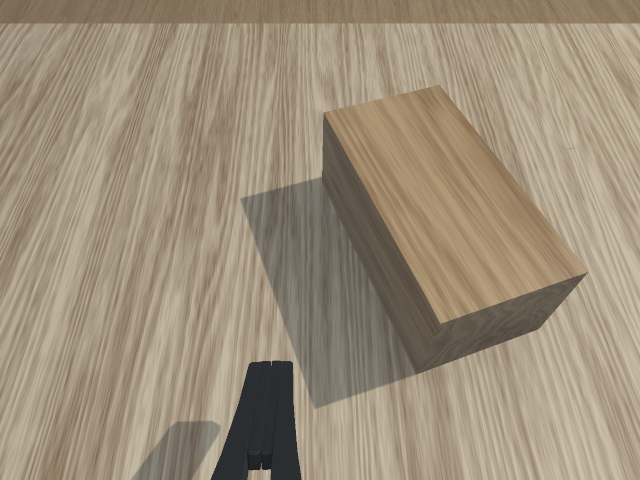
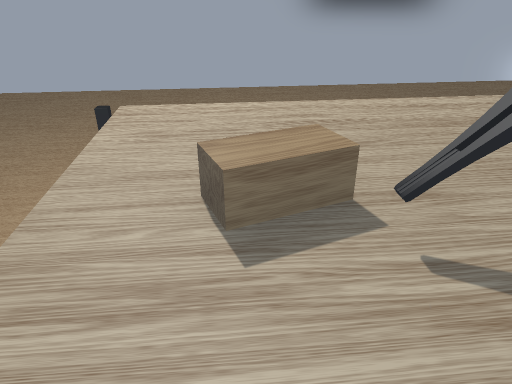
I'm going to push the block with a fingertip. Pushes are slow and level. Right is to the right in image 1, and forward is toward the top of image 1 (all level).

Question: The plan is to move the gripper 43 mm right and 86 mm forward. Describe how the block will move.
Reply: It slides, and turns clockwise by about 25° (seen from above).
